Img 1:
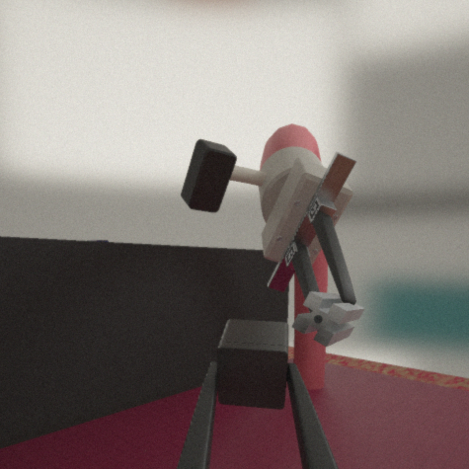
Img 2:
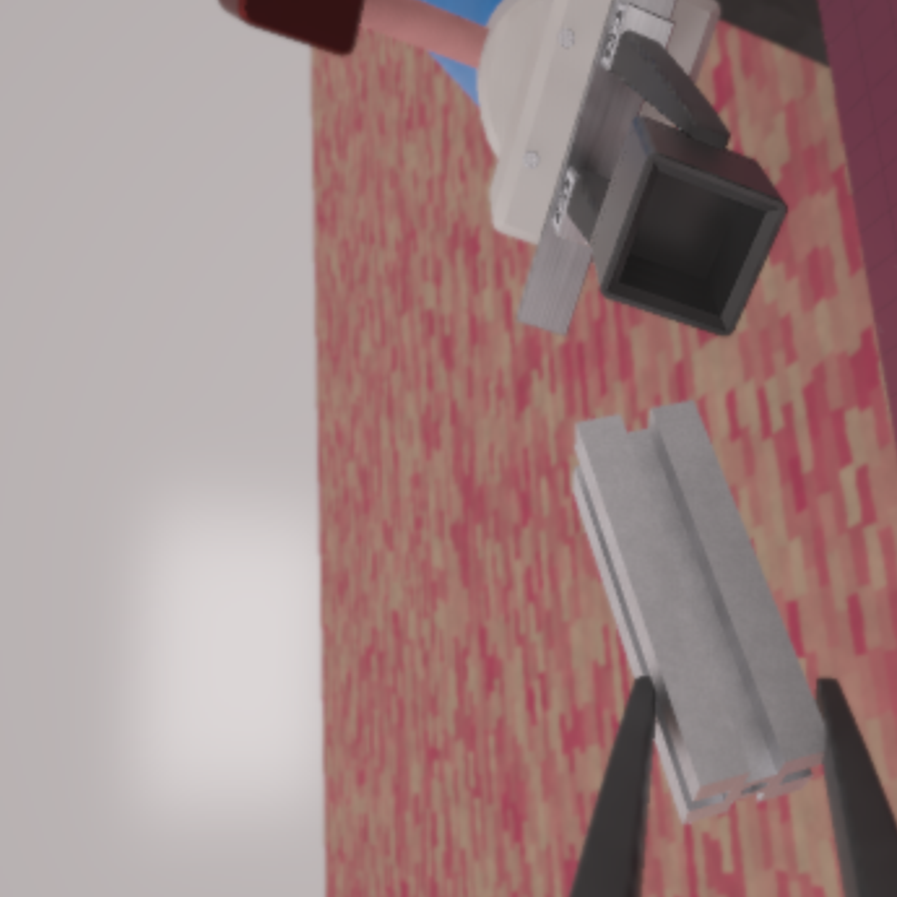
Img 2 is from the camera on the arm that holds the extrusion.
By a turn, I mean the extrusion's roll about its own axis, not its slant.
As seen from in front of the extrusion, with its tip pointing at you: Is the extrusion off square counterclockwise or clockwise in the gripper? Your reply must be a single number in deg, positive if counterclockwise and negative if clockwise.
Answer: +8
